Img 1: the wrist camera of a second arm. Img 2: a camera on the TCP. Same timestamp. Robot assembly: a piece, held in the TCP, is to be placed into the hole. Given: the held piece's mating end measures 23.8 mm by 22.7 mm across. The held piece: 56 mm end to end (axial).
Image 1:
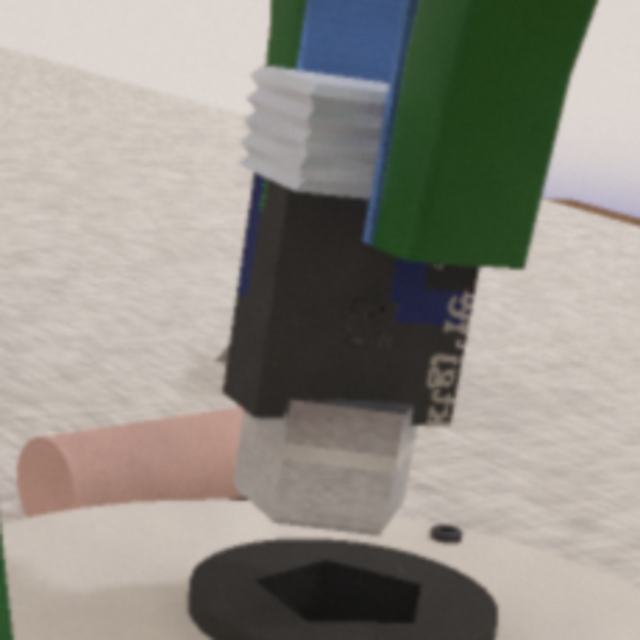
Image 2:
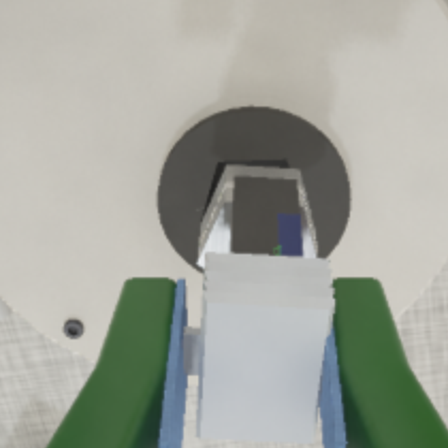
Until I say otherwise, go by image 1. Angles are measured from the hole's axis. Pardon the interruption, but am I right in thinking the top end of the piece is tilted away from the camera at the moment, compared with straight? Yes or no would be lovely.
Yes
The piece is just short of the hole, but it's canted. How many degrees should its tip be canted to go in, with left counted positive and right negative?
-3°
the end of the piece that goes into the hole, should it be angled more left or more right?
right
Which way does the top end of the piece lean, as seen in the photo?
Right
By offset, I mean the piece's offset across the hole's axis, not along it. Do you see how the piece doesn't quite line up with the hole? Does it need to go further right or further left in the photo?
It needs to go further right.
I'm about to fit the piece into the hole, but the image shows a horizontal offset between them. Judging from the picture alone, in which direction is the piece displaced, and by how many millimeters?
Left, 5 mm.
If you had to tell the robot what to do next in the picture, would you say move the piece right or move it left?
I'd say move it right.
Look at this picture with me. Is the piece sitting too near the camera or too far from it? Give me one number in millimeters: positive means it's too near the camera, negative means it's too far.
+1 mm
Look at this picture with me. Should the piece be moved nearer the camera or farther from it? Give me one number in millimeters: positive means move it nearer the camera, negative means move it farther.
-1 mm
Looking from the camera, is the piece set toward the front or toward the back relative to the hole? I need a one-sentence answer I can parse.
It is set toward the front.
